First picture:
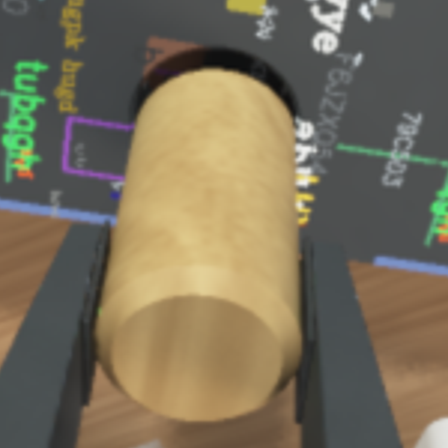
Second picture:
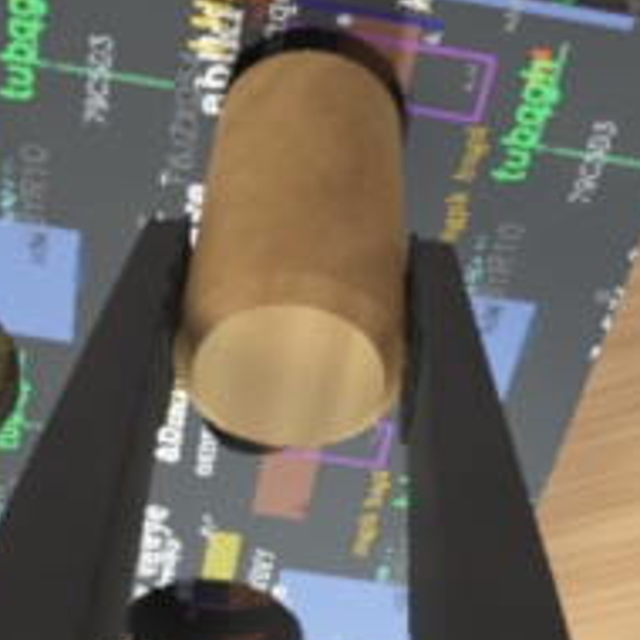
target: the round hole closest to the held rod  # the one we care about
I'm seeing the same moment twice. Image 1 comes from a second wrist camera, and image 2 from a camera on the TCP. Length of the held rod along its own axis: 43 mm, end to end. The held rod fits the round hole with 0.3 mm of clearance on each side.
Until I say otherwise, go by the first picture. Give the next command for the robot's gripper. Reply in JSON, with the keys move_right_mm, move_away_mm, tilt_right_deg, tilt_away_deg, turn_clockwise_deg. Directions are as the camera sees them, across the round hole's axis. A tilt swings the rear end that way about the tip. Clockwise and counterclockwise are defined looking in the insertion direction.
{"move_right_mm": -0.2, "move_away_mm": 0.0, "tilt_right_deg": 1, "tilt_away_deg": 0, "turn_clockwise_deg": 0}
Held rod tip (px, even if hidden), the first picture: [215, 134]
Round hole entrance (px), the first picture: [214, 124]
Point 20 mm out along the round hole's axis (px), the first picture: [208, 210]
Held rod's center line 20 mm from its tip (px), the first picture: [208, 223]
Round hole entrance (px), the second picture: [313, 112]
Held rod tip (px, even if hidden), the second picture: [310, 122]
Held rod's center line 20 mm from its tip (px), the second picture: [301, 223]
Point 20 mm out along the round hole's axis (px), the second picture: [303, 209]
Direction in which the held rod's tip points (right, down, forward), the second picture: [0.03, -0.57, 0.82]
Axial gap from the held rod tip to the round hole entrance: 2.5 mm
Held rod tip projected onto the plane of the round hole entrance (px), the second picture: [311, 111]
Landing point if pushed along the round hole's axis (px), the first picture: [216, 124]

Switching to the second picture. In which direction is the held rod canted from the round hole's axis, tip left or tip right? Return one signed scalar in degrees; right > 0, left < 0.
-0.5
